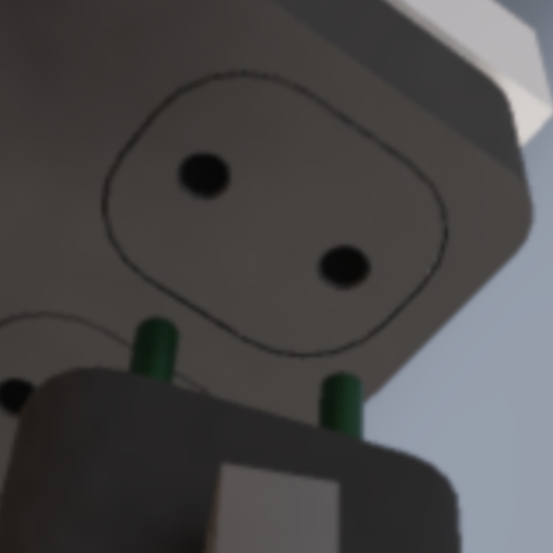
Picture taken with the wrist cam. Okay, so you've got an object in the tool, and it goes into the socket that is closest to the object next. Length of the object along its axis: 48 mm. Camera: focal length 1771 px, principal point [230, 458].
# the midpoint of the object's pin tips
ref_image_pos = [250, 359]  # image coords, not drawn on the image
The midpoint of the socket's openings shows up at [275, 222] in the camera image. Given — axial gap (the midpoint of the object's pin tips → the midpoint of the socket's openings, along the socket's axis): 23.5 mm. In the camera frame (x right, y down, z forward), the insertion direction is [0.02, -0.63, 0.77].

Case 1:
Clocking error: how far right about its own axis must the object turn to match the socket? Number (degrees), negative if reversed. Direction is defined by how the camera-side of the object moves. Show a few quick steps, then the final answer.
Across its tip, its midline runs from [137, 325] to [361, 391]
Matched to the socket, that would run from [153, 298] to [343, 417]
So it's rolled about 19° left
Final answer: 19

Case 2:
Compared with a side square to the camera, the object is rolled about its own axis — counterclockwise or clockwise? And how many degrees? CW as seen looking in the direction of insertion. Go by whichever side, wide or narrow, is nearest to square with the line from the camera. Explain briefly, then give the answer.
Across its tip, its midline runs from [137, 325] to [361, 391]
Square to the camera, that would run from [132, 348] to [368, 369]
So it's rolled about 14° clockwise
Final answer: 14° clockwise

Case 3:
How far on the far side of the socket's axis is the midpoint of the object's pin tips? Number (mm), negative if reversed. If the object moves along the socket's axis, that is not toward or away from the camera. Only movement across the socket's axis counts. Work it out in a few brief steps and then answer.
Tip at [250, 359], socket at [275, 222]
Gap along the axis ≈ 23.5 mm
Pushed straight in, it lands at [253, 230]
Its miss has a component of 8.0 px away from the camera
Scale that way ≈ 7.93 px/mm
Offset = 8.0 / 7.93 = 1.0 mm
Final answer: 1.0

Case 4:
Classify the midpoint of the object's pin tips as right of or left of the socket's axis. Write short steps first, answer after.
Tip at [250, 359], socket at [275, 222]
Gap along the axis ≈ 23.5 mm
Pushed straight in, it lands at [253, 230]
Its miss has a component of 21.7 px left
Scale that way ≈ 9.27 px/mm
Offset = 21.7 / 9.27 = 2.3 mm
Final answer: left

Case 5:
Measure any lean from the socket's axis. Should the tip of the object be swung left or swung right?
It should be swung left.

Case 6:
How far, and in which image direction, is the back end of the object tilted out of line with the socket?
2° to the left
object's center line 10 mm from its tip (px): [245, 423]
